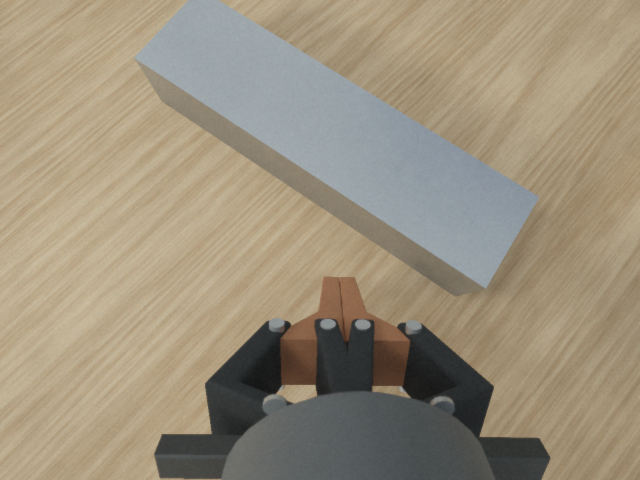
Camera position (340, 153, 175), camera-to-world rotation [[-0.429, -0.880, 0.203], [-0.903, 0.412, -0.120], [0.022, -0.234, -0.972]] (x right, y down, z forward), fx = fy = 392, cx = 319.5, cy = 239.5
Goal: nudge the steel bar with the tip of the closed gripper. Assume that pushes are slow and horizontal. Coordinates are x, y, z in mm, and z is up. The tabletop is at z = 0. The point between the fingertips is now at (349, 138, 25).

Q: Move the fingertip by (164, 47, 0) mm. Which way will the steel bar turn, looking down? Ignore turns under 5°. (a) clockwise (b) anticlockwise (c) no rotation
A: c

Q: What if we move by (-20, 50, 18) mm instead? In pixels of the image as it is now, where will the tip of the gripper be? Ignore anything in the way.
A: (225, 419)

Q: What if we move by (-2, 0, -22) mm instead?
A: (337, 306)
